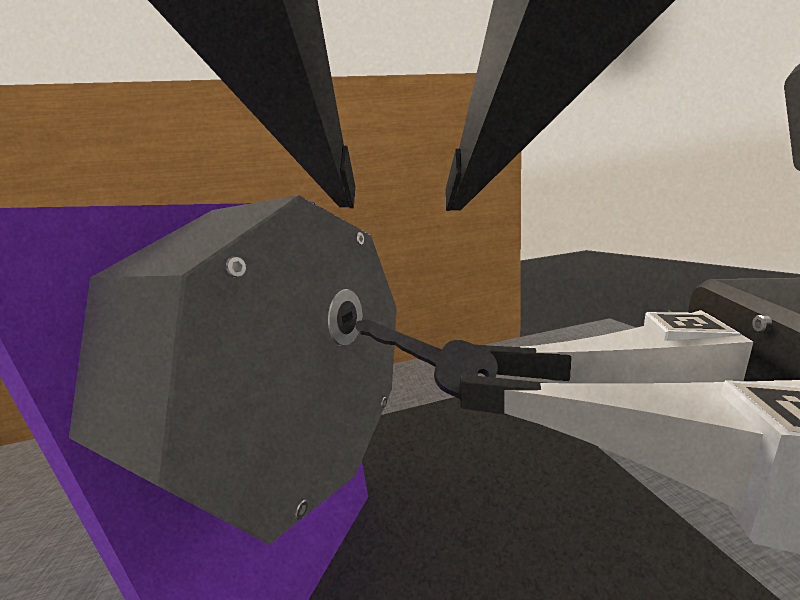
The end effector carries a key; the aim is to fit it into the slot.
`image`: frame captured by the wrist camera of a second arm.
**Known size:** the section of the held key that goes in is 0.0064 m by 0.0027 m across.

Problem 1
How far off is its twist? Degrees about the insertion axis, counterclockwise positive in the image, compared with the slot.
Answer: +29.6

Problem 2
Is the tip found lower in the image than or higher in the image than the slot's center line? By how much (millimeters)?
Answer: lower, 2.5 mm

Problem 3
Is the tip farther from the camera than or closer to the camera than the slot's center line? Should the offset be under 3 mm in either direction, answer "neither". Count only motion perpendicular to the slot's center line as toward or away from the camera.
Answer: farther

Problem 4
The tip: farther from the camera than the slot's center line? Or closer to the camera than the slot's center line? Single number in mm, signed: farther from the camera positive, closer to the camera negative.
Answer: 4.8

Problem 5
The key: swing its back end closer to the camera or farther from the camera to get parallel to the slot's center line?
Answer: closer

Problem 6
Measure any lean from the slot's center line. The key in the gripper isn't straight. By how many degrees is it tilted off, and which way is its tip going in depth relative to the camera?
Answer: 12.7°, tip toward the camera

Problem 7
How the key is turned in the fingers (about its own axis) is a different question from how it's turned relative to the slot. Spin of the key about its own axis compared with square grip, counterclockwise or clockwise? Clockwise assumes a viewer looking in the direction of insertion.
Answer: counterclockwise

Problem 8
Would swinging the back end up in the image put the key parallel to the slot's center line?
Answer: yes
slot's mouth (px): (347, 317)
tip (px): (356, 324)
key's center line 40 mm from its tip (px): (456, 366)
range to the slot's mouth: 11.0 cm
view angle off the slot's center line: 54.5°
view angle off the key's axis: 70.3°
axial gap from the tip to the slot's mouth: 1.2 mm
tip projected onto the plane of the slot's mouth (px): (354, 324)
